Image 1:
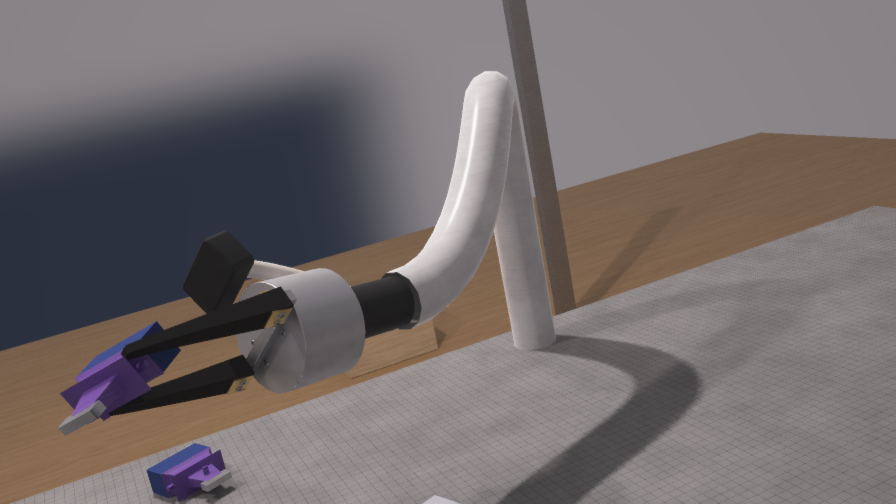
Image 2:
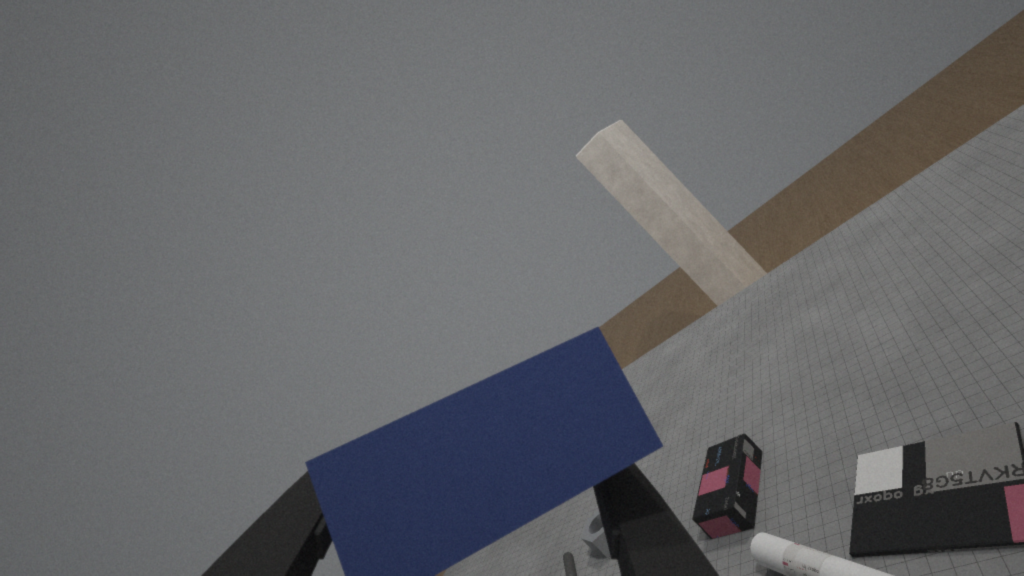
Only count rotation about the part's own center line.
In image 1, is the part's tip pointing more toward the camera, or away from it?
toward

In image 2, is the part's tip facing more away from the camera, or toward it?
away

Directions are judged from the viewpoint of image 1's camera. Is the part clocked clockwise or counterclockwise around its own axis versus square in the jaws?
clockwise
